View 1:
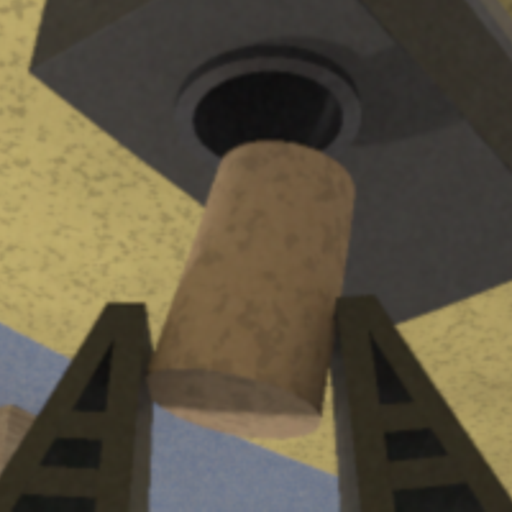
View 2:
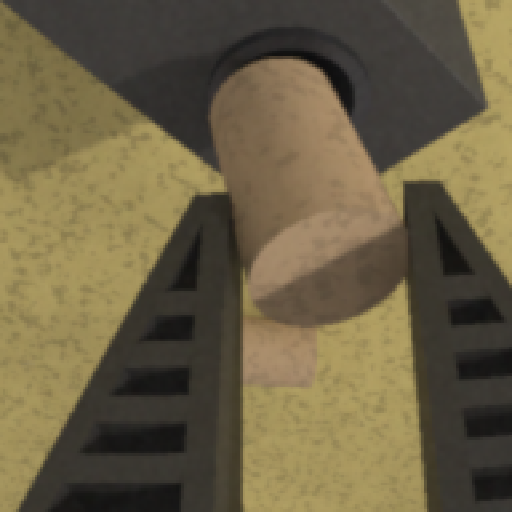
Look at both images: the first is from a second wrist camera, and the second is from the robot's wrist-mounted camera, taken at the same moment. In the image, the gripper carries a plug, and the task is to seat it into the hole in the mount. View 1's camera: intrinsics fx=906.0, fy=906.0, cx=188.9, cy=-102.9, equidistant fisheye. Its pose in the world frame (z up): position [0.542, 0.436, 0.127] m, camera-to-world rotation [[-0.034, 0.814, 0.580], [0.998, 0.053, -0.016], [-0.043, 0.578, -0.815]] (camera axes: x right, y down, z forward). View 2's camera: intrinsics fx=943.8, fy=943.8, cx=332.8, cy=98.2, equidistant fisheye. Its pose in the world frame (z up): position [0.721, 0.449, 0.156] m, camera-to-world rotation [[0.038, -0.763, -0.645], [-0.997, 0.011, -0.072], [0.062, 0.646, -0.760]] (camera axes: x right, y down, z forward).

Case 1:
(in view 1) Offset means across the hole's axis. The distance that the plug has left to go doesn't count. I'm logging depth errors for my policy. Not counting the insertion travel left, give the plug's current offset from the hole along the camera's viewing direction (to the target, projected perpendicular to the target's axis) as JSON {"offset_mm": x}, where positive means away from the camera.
{"offset_mm": 4.4}
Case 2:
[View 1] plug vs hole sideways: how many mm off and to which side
2.1 mm, right
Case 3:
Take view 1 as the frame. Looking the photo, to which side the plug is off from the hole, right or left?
Right
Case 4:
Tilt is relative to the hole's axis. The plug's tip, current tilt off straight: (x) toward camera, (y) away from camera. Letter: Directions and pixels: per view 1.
x
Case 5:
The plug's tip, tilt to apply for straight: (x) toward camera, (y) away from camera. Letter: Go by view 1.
y
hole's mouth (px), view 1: (267, 122)
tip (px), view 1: (286, 184)
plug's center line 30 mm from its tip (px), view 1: (232, 399)
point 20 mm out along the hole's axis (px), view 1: (270, 253)
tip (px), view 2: (272, 110)
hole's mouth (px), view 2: (289, 101)
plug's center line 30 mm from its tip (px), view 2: (330, 266)
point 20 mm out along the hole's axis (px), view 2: (293, 200)
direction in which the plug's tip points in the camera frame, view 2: [-0.27, -0.59, 0.76]
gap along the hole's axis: 6.8 mm
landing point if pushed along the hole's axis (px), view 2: (271, 79)
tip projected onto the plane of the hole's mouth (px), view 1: (284, 143)
